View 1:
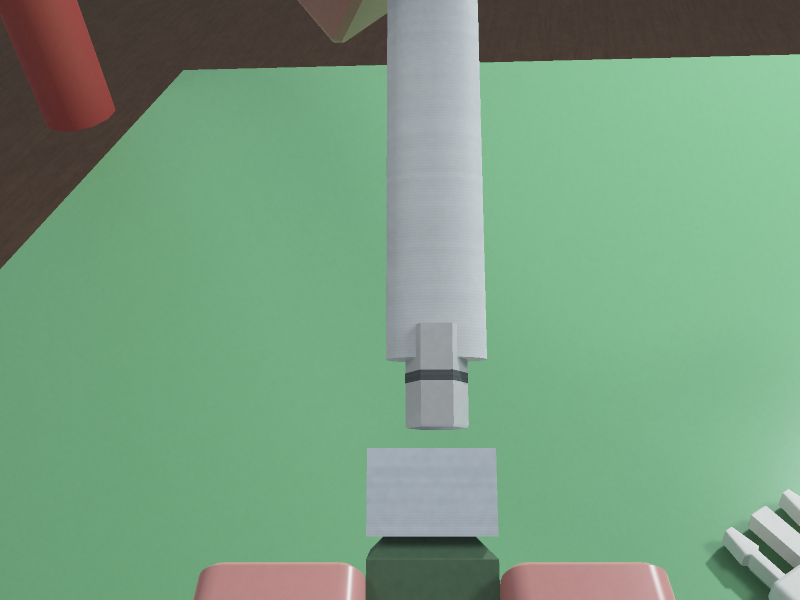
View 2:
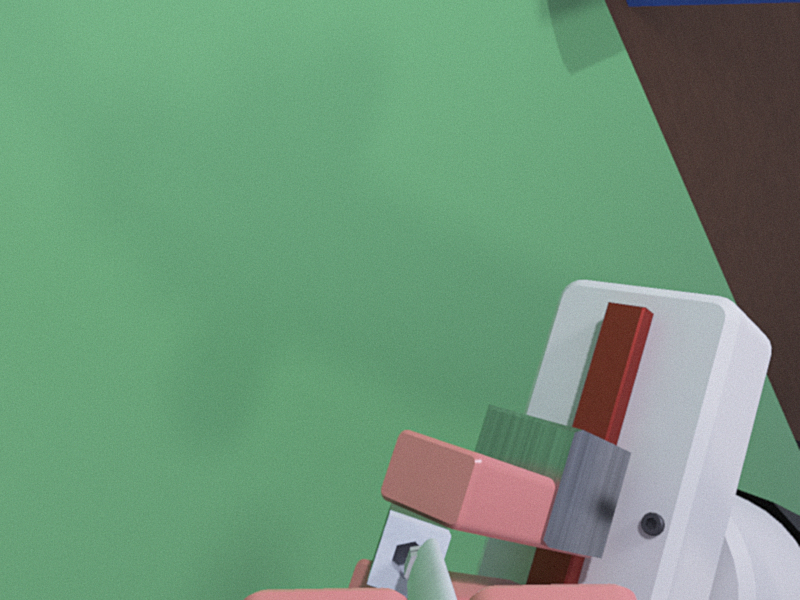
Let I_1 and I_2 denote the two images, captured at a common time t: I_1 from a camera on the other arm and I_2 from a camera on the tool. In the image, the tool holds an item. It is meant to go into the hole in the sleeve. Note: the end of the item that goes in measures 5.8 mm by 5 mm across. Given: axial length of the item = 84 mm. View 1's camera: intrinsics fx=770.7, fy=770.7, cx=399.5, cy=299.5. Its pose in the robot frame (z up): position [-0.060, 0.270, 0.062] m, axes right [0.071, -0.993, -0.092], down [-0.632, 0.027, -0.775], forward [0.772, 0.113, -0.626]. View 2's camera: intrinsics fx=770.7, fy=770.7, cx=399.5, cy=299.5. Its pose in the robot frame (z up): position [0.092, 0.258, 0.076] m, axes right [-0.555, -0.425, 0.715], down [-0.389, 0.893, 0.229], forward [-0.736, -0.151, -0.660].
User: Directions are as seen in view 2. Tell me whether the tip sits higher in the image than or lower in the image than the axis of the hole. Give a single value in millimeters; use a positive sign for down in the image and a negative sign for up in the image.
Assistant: 0.0

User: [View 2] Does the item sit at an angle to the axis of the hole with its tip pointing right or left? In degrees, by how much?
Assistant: 0.0°

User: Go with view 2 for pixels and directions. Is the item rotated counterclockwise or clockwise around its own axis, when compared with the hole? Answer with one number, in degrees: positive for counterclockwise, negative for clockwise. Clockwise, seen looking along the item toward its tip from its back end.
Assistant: -2.0
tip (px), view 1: (437, 428)
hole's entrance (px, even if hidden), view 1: (429, 450)
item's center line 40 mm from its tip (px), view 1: (432, 34)
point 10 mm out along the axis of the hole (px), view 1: (428, 343)
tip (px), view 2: (422, 561)
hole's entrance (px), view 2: (409, 559)
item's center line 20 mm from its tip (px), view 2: (426, 587)
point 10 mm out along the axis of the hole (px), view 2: (409, 571)
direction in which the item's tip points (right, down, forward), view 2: [0.00, 0.17, 0.99]
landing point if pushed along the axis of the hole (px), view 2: (422, 559)
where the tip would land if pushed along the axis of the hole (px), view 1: (437, 449)

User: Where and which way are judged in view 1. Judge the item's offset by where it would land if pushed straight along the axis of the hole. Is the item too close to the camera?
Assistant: Yes.

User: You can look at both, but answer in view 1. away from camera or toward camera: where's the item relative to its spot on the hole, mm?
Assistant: toward camera, 1.9 mm
